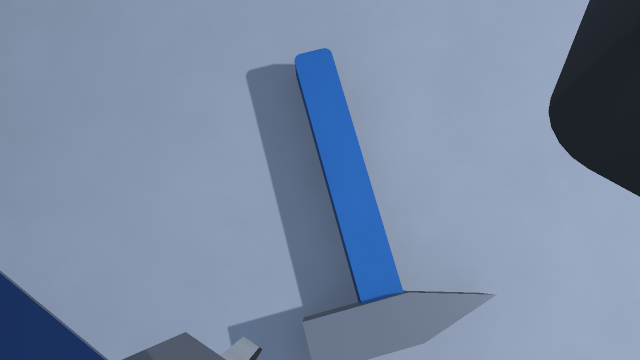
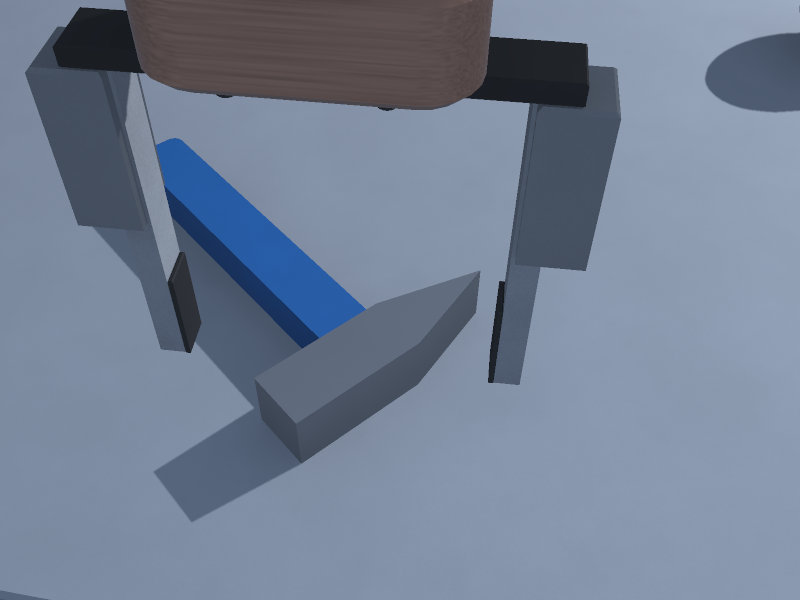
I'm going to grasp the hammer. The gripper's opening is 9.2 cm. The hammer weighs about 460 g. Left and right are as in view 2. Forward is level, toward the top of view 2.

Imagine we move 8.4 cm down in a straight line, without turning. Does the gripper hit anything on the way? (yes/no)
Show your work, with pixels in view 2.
Path of the gripper's tip: (340, 352) to (349, 491)
Height above the table: 7.0 cm to -1.4 cm
After 7.1 cm, a finger hits the table at (477, 471).
Answer: yes
